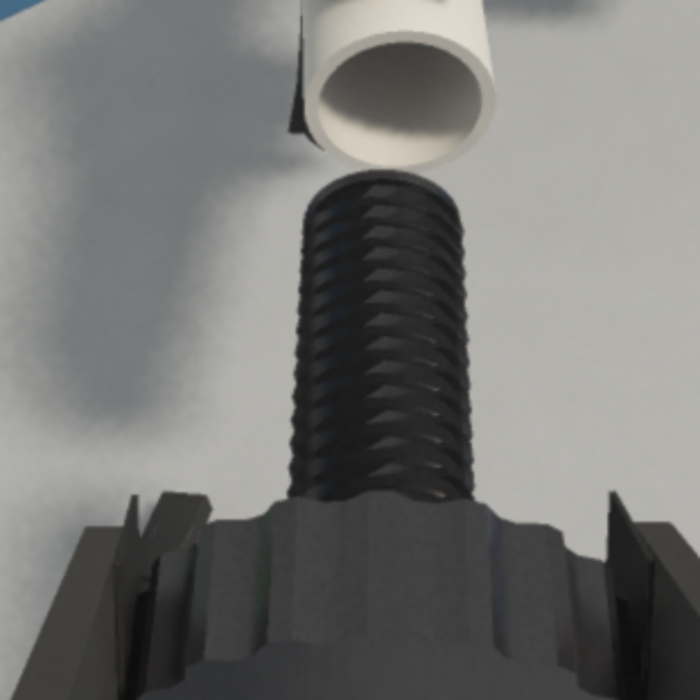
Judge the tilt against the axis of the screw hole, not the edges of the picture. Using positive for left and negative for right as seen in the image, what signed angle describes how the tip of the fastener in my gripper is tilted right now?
-3.0°
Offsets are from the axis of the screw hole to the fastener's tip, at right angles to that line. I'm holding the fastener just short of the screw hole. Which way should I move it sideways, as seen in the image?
Right.
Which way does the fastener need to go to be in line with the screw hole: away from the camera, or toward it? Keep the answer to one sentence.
It needs to go toward the camera.
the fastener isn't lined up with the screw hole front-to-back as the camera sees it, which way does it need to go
forward, toward the camera
